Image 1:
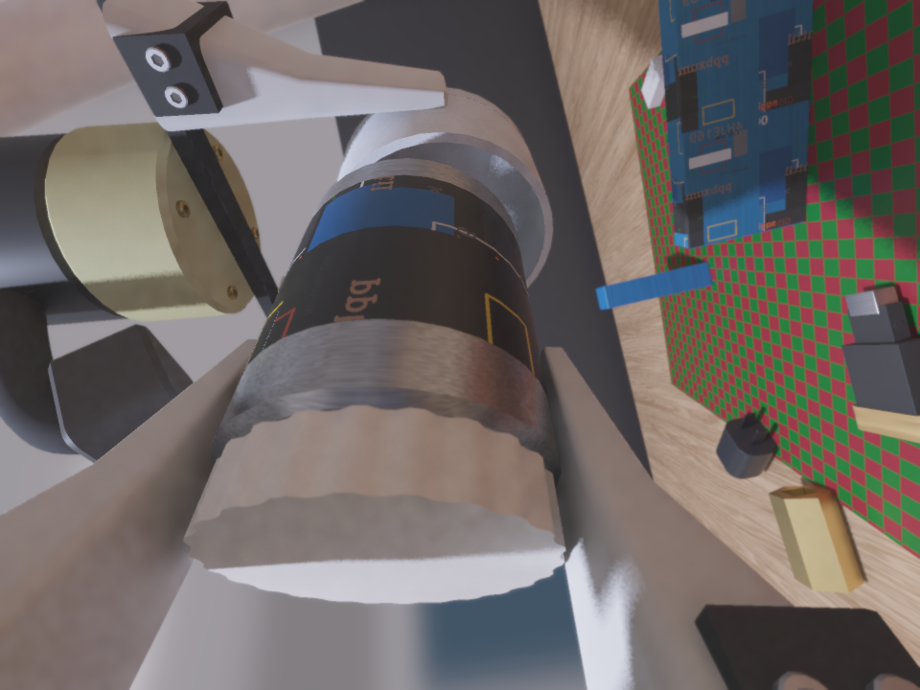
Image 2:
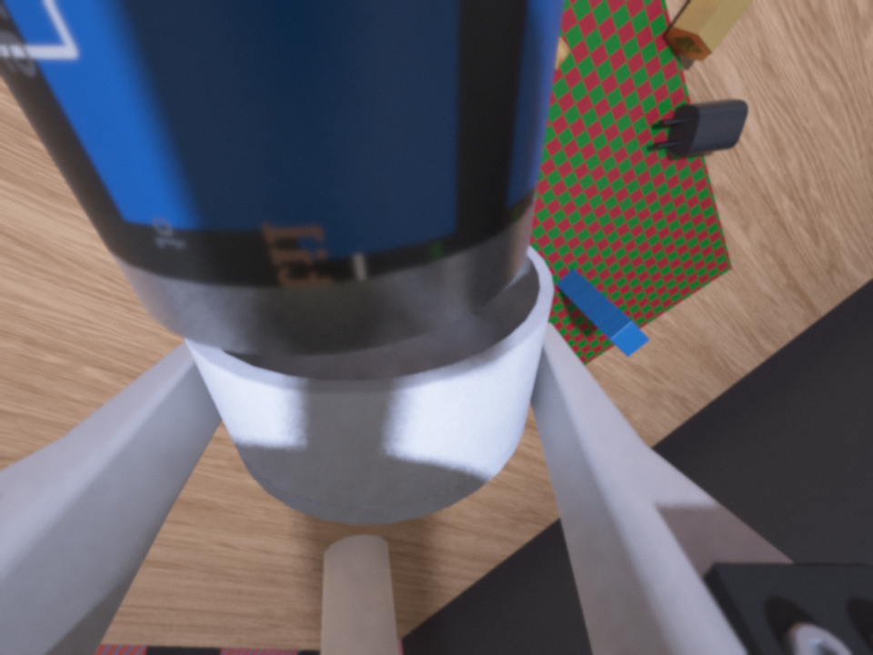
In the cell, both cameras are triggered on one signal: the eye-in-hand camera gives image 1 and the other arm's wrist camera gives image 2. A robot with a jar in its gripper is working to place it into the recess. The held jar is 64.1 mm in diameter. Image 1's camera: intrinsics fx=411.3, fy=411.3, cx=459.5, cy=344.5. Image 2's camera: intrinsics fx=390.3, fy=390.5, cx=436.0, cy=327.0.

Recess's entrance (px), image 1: (442, 247)
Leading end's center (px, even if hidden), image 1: (416, 258)
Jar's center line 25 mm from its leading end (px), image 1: (410, 313)
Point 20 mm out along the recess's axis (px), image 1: (444, 287)
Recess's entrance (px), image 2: (374, 267)
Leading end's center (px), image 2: (346, 241)
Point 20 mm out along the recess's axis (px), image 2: (365, 168)
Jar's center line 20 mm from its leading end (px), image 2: (324, 118)
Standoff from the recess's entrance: 9.4 mm
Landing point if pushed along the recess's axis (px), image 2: (352, 286)
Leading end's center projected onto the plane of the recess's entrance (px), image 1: (416, 240)
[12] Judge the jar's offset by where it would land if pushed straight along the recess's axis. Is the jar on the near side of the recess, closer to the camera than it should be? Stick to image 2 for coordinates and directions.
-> Yes
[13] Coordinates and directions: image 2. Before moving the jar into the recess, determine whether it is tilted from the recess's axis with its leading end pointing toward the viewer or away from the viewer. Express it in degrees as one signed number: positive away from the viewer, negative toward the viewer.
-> 3
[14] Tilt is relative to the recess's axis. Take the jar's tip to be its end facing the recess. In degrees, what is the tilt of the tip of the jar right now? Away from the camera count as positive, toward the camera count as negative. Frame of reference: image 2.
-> +3°
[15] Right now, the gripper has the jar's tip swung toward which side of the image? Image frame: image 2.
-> Right
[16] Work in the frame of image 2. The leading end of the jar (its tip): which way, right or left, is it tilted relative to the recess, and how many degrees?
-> Right, 2°
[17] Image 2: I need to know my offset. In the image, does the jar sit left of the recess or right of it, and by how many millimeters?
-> Left of it, 4.8 mm
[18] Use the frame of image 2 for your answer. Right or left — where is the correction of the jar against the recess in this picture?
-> Right
